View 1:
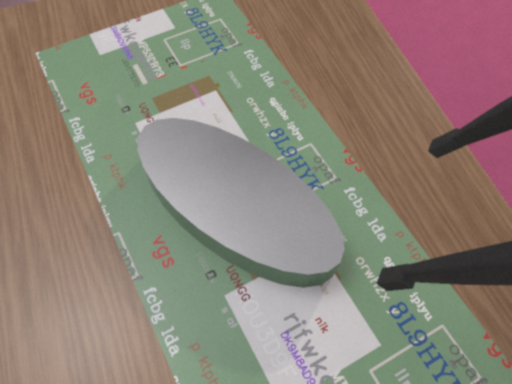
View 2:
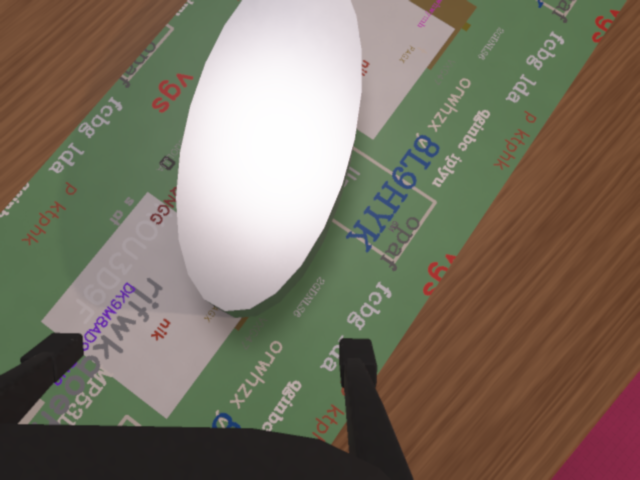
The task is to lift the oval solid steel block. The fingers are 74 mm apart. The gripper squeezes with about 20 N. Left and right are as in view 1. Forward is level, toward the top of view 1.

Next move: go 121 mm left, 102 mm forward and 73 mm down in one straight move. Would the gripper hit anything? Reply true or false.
false
